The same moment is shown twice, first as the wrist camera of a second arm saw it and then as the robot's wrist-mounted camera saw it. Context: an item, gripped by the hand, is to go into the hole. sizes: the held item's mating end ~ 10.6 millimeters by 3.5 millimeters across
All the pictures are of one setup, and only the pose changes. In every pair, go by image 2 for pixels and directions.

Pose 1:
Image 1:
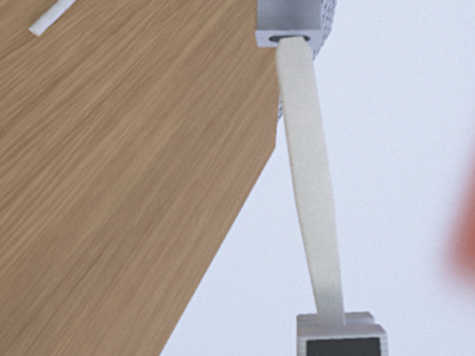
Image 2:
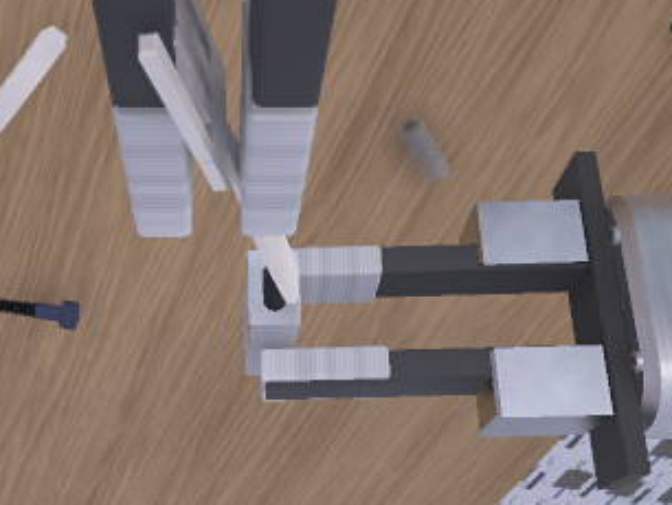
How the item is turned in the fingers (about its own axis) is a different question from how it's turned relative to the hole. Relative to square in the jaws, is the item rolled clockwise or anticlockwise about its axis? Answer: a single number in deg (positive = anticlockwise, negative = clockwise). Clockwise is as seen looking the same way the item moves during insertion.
1

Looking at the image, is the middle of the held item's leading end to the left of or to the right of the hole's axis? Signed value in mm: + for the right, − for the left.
4
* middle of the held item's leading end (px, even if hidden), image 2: [292, 286]
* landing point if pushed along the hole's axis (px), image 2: [291, 288]

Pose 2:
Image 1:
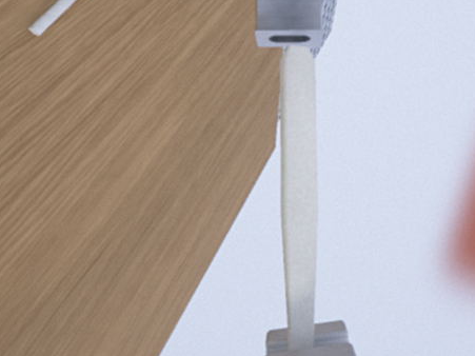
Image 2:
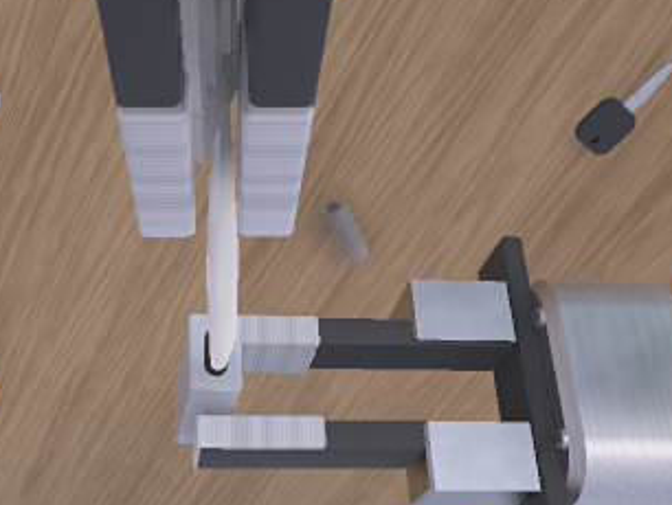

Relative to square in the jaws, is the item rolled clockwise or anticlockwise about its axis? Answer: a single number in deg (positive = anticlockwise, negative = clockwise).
-21

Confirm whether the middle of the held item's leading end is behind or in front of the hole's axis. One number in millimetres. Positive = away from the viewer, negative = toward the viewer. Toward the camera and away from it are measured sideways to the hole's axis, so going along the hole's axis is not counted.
-2

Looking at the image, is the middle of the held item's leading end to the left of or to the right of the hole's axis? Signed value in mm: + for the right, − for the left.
2
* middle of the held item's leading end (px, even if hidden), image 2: [223, 356]
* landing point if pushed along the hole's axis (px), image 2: [222, 361]

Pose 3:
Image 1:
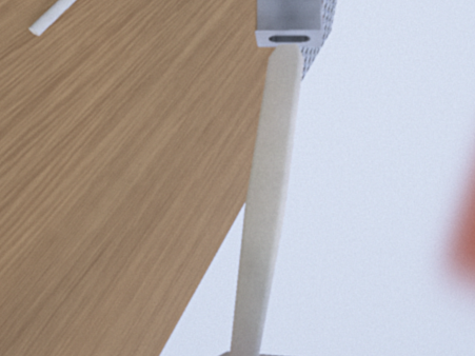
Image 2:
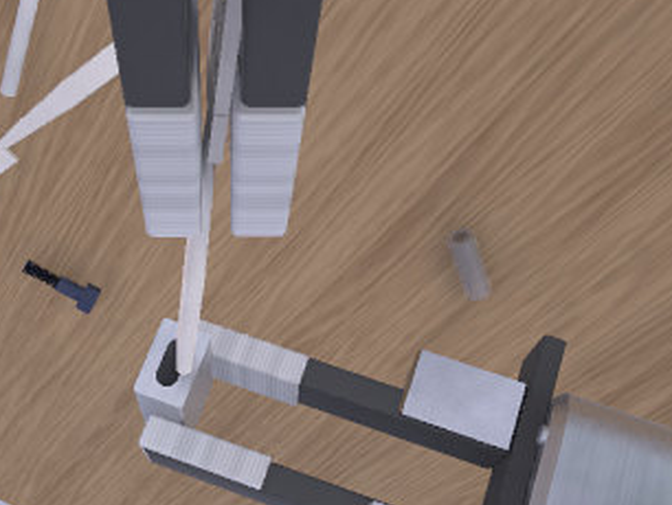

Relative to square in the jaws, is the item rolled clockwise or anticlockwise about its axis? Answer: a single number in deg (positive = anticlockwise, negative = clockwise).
0

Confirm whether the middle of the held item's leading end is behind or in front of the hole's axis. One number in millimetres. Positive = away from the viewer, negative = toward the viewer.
-1

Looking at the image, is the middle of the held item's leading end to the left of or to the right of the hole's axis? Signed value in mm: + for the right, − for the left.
3
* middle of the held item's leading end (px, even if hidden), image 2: [183, 360]
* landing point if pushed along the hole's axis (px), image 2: [183, 364]

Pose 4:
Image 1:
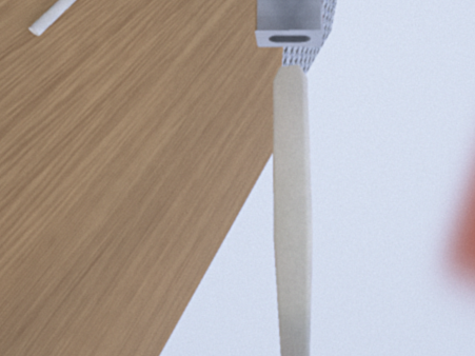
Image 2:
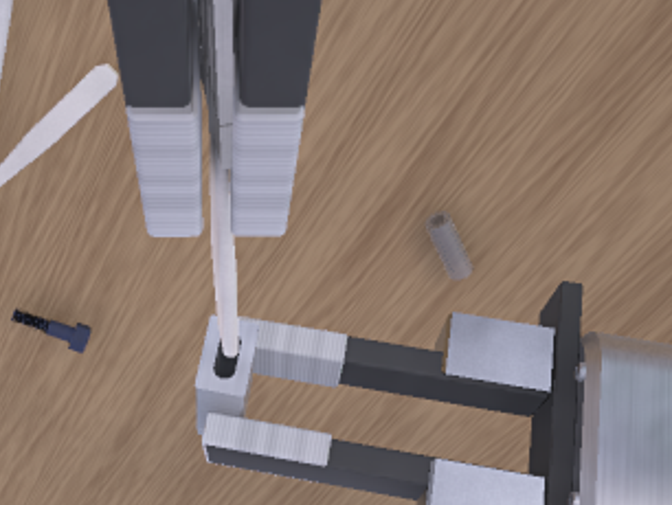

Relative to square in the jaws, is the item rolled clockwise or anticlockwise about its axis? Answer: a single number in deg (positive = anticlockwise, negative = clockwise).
10

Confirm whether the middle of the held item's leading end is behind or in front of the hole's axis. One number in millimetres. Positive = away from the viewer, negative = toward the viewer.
0

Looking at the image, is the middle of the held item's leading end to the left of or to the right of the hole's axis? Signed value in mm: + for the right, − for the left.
0
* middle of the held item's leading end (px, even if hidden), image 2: [228, 342]
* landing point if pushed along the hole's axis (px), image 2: [227, 355]

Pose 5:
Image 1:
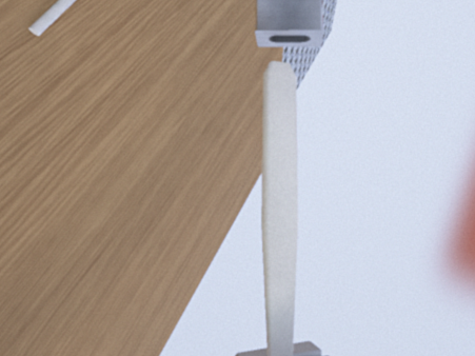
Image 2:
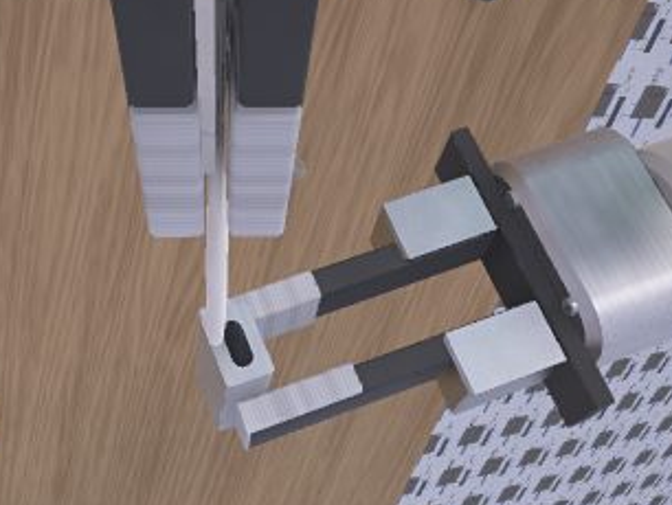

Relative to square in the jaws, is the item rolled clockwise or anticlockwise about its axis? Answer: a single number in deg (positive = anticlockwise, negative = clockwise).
-7

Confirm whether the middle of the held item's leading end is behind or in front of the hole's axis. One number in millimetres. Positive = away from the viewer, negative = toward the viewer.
0

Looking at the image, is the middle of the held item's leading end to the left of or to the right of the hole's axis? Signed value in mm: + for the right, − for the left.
-5
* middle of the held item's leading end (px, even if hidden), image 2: [217, 329]
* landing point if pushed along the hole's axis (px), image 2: [216, 338]

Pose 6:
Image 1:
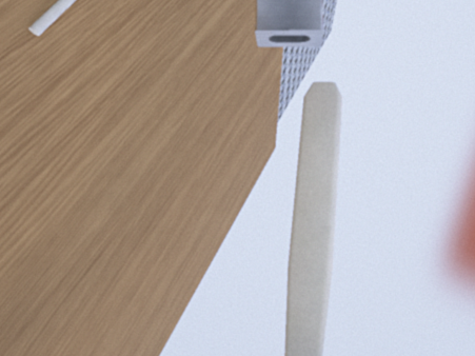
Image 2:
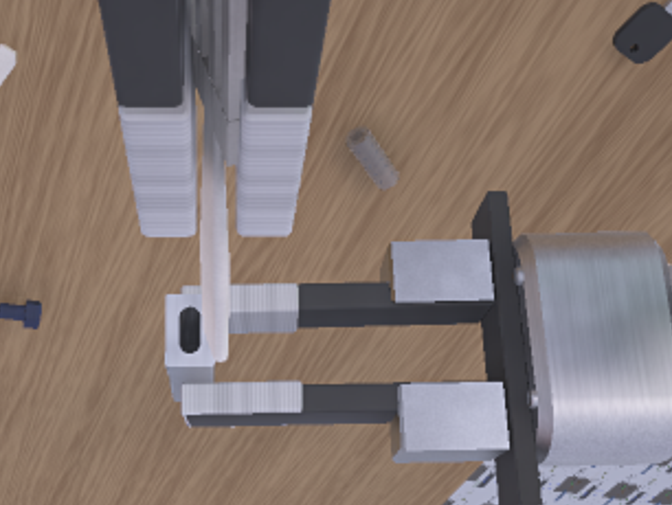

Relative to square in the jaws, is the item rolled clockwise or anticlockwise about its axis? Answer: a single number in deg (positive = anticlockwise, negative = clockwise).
18

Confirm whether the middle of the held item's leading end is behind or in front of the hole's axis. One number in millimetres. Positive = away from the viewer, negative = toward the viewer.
-10

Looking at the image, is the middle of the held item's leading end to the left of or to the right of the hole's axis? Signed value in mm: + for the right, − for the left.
6
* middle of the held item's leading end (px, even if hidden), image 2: [215, 347]
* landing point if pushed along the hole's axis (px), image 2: [215, 364]
